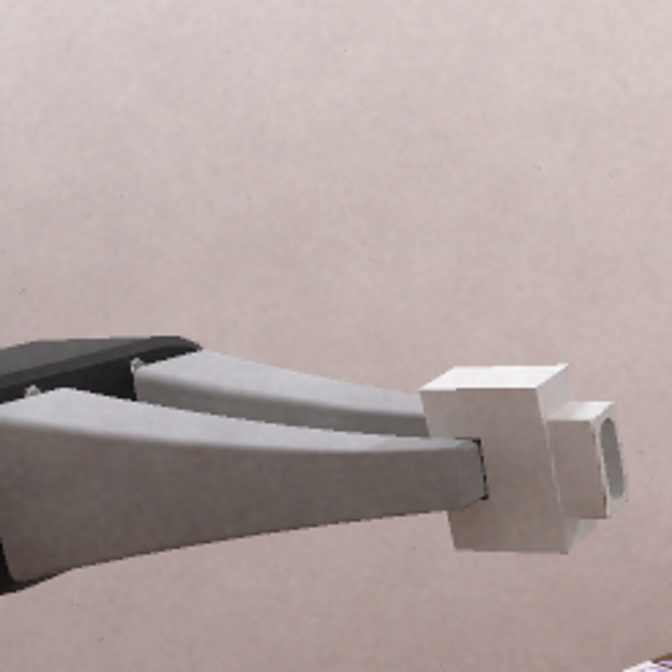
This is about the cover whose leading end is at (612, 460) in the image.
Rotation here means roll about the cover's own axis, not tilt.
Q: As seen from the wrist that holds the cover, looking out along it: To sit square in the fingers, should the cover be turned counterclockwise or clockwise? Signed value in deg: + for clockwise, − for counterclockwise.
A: -7
